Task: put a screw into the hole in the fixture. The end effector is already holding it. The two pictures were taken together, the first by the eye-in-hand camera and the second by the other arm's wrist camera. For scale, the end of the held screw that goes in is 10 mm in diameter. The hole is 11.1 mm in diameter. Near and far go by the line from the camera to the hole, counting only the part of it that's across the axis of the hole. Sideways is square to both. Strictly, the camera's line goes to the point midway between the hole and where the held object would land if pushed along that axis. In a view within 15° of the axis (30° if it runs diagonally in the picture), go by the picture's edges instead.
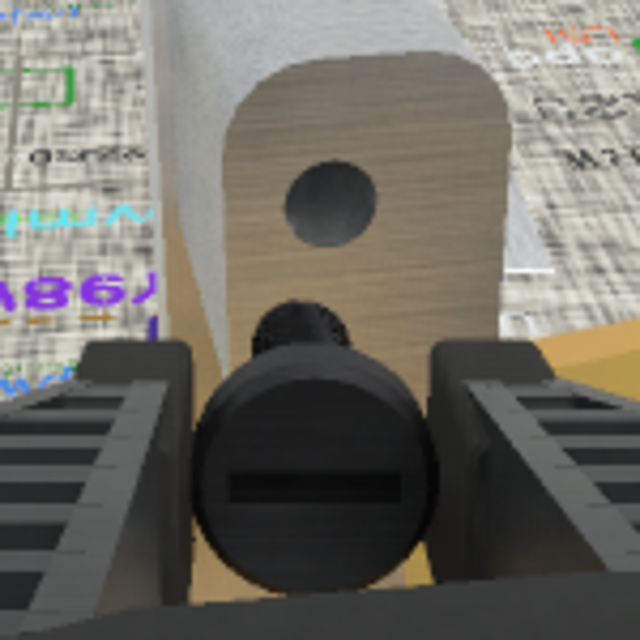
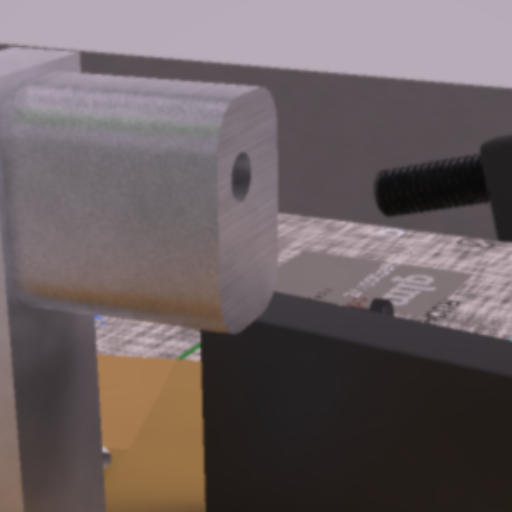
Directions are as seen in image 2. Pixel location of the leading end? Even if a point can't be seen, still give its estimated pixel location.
[385, 193]
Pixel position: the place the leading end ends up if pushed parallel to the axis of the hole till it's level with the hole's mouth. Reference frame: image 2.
[222, 177]
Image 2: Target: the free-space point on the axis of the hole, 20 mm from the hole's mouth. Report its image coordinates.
[327, 185]
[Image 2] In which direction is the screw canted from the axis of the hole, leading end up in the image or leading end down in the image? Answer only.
down
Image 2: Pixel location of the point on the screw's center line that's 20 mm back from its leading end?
[473, 180]
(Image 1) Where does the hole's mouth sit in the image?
[330, 205]
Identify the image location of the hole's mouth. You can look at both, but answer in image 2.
[241, 177]
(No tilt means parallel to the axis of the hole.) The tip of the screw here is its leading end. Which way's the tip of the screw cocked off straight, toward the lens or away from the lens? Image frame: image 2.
Away
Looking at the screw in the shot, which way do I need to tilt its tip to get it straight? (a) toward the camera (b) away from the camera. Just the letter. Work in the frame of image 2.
a
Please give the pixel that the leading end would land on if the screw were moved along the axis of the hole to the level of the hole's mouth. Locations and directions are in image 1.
[244, 194]
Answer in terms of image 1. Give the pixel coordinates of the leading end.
[300, 347]
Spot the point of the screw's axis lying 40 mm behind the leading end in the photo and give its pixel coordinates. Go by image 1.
[313, 477]
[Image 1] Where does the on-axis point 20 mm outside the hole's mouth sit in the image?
[367, 283]
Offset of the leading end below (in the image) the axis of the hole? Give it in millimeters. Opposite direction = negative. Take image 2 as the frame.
0.5
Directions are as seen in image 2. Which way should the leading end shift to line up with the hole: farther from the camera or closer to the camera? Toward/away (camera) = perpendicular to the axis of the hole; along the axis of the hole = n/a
farther
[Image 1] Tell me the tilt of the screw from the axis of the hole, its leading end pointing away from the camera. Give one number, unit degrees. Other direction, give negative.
18
